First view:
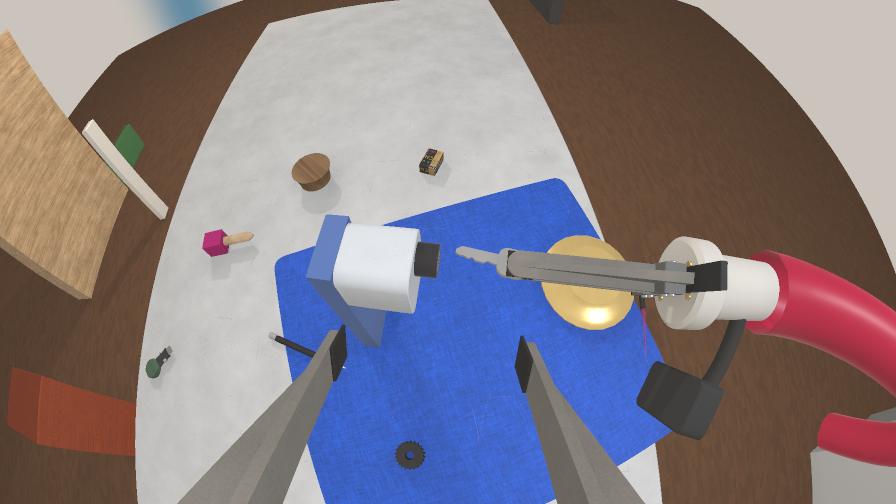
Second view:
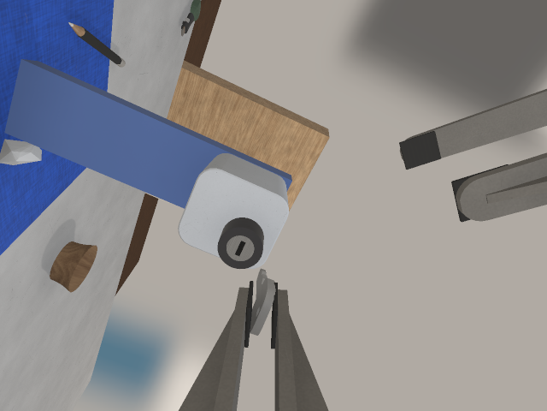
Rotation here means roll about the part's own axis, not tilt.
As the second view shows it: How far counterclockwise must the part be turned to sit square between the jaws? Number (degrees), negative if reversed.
19
